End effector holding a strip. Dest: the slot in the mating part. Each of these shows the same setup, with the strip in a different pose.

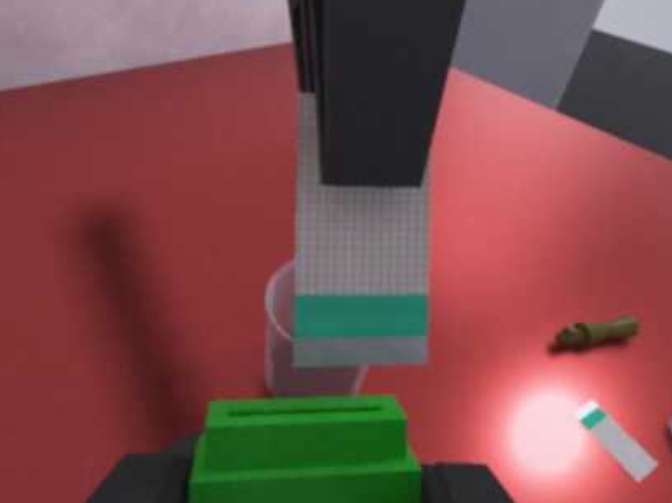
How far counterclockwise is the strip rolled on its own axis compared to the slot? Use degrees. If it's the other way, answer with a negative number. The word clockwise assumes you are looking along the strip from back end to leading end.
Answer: -2
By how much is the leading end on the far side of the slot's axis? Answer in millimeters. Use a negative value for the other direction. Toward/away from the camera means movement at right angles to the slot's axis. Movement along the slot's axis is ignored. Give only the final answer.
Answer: 5.9
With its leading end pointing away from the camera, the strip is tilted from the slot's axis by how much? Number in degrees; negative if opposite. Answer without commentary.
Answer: 0
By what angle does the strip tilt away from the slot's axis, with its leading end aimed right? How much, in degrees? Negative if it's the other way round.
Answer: 0
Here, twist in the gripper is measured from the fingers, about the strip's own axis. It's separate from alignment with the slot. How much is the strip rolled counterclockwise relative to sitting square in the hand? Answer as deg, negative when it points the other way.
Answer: -7
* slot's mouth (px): (306, 409)
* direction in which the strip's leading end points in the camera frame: [-0.02, 1.00, -0.01]

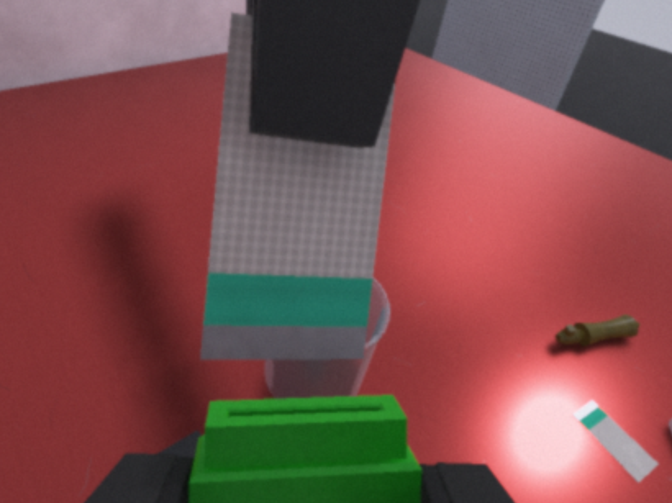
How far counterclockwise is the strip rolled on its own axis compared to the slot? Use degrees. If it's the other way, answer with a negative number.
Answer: 5
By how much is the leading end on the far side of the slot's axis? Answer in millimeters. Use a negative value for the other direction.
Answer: -6.4
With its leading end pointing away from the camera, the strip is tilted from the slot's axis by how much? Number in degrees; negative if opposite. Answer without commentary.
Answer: 5
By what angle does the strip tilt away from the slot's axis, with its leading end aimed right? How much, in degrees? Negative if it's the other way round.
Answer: -4
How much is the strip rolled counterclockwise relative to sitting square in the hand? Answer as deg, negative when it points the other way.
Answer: 0
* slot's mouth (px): (306, 409)
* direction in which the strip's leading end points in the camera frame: [-0.10, 0.99, 0.08]

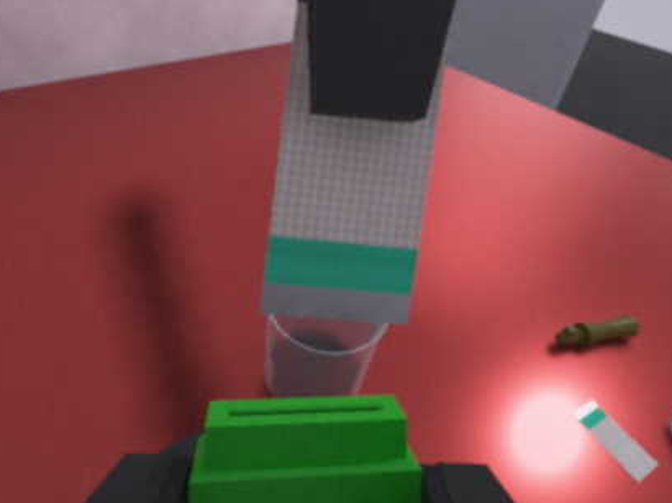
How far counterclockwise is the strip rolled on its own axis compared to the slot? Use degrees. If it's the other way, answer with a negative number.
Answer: 0
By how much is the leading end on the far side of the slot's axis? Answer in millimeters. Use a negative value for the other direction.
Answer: -1.3
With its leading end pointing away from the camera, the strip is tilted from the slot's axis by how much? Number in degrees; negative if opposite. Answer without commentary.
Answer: 5
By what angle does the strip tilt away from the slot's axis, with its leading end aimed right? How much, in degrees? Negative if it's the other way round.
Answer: -6
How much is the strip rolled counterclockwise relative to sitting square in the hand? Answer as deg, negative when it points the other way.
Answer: 0
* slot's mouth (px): (306, 409)
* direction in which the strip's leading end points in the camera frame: [-0.13, 0.99, 0.08]

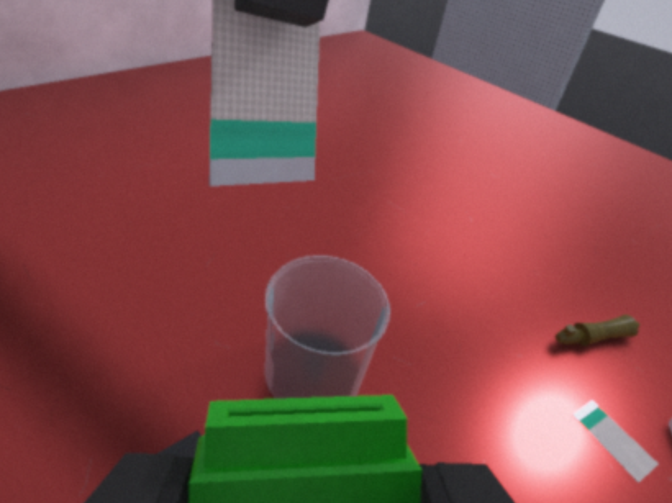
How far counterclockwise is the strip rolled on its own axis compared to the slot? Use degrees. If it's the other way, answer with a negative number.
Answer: 29
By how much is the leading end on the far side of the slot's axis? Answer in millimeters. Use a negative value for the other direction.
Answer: 15.4
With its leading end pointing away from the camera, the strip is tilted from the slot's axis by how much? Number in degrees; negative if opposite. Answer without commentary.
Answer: 6
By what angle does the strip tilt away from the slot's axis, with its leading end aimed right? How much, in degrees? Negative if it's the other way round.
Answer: 0
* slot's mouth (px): (306, 409)
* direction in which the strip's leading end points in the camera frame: [-0.04, 0.99, 0.10]

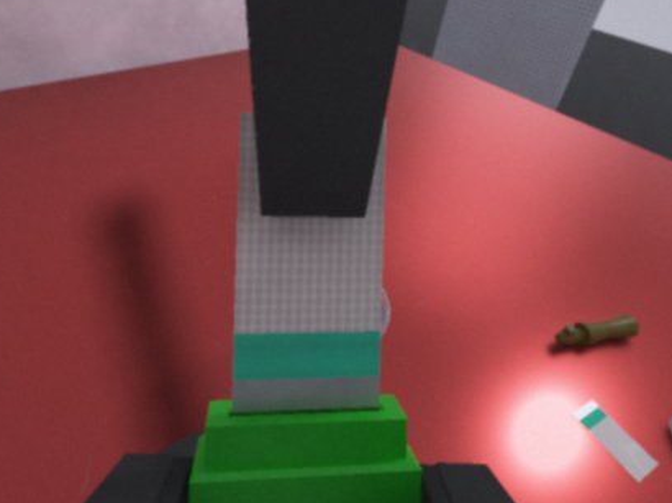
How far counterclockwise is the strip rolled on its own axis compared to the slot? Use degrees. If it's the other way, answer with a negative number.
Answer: 0
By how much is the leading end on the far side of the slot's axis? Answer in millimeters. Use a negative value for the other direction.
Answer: 0.0
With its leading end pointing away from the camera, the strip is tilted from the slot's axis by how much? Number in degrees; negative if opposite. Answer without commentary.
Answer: 0
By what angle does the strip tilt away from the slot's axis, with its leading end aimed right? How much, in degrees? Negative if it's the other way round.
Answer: 0
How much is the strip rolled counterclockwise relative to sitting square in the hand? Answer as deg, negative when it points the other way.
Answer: 0
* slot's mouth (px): (306, 409)
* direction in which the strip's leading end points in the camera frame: [-0.03, 1.00, -0.01]
